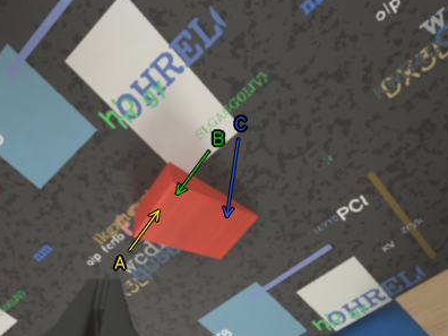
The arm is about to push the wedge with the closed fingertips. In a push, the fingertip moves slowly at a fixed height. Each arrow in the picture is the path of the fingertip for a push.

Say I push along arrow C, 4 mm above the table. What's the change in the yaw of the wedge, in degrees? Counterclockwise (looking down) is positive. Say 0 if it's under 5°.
-31
